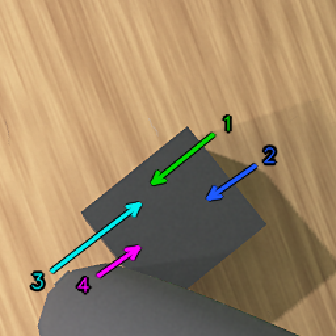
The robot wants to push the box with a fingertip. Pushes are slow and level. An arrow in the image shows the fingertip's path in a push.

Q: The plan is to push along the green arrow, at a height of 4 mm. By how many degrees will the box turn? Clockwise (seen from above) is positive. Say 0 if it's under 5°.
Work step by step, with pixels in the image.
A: The push goes from [212, 134] to [153, 182].
In the image, it goes mostly left.
The center of mass is at [172, 222].
The push's line passes above the center of mass.
Pushing left, above the center of mass, turns it counterclockwise.
Answer: -26
